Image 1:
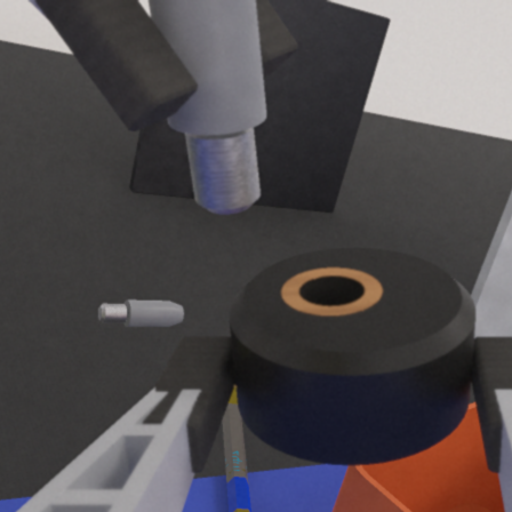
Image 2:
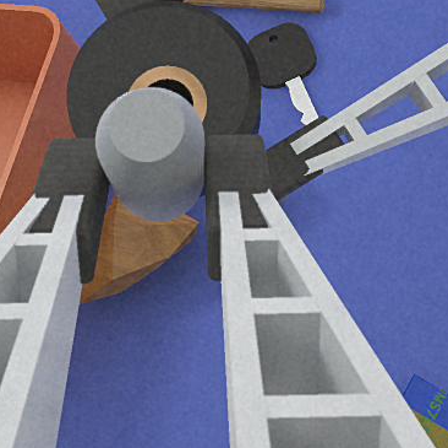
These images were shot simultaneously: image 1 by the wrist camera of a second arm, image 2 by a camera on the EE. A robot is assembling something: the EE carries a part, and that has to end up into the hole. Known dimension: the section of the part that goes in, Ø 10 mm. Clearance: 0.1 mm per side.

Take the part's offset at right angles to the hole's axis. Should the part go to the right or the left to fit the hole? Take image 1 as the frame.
It should go to the right.
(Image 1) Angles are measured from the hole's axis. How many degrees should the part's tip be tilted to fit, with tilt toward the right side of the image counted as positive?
-2°
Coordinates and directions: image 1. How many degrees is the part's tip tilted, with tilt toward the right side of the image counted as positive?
2°
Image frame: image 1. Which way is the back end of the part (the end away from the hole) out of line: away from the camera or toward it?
Toward it
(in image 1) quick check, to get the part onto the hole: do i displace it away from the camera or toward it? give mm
toward the camera, 11 mm
